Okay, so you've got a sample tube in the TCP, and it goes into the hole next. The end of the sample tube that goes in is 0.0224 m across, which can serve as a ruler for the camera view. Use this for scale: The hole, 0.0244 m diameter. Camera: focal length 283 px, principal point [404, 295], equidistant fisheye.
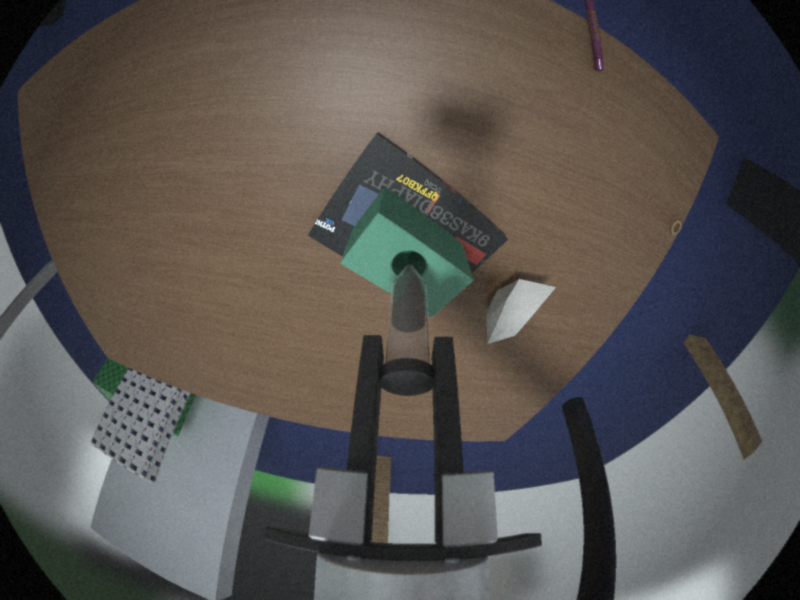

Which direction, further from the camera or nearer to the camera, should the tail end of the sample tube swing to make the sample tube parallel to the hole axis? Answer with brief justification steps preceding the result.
If it were straight, the sample tube would be seen about 34° from end-on
It's seen about 39° from end-on
Its tail end leans 39 - 34 = 5° further from the camera, so its tip points nearer to the camera
=> nearer
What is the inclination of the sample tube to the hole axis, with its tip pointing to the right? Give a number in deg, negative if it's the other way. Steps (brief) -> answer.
Tip at [409, 267]
50 mm back along its center line: [408, 324]
If it were straight, that would be at [409, 318]
The difference has a component of 1.1 px to the left
At about 1.81 px/mm, that's 1.1 / 1.81 = 0.6 mm
Its tail end leans asin(0.6 / 50) = 1° that way, so its tip points to the right
=> 1
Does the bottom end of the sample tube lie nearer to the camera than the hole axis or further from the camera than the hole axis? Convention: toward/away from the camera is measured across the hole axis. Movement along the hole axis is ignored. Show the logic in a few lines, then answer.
Tip at [409, 267], hole at [408, 266]
Gap along the axis ≈ 3.6 mm
Pushed straight in, it lands at [409, 264]
Its miss has a component of 1.5 px nearer to the camera
Scale that way ≈ 1.2 px/mm
Offset = 1.5 / 1.2 = 1.2 mm
=> nearer
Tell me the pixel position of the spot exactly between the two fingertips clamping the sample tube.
[407, 347]
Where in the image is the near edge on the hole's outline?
[408, 251]
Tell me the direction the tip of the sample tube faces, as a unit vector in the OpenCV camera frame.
[0.02, -0.71, 0.71]
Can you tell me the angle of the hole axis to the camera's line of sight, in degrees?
33°
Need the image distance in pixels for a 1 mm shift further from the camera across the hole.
1.2
